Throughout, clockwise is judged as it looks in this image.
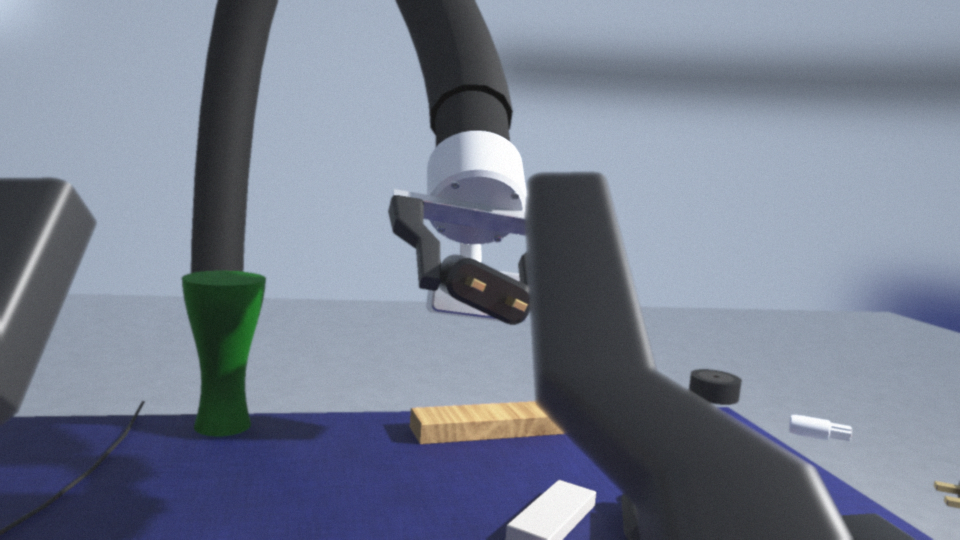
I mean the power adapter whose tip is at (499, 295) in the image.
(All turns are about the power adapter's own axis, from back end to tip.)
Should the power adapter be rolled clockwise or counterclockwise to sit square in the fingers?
counterclockwise
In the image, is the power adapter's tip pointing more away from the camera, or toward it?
toward
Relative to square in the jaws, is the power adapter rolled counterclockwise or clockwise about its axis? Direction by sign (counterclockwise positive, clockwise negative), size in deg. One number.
-17
